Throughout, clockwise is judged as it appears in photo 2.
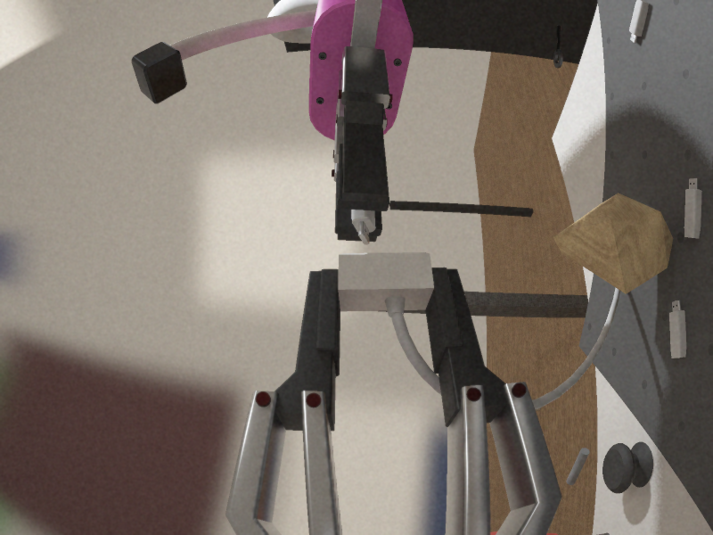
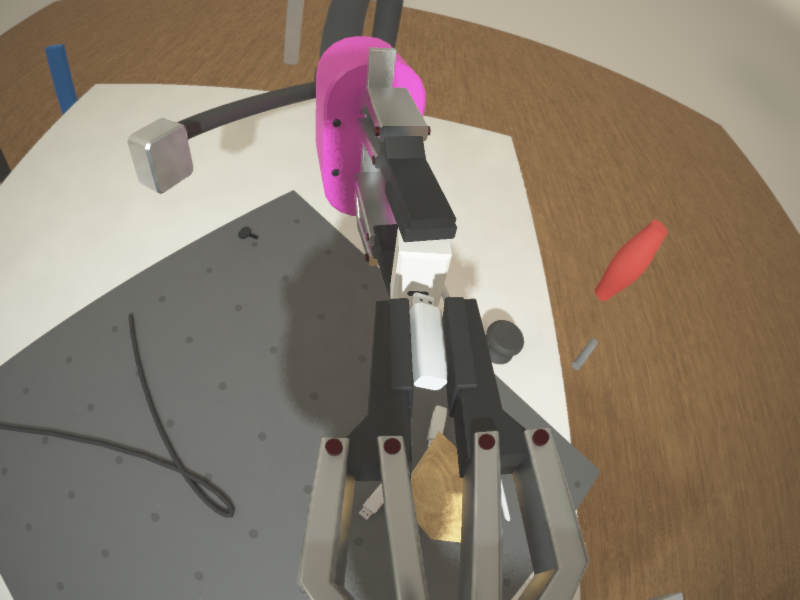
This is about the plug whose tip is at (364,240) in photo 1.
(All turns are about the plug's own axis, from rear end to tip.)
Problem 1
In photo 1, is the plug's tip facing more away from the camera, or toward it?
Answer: Toward
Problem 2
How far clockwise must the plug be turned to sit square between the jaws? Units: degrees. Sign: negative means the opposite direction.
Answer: -25
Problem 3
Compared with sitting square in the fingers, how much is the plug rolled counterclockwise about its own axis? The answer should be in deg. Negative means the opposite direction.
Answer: -25
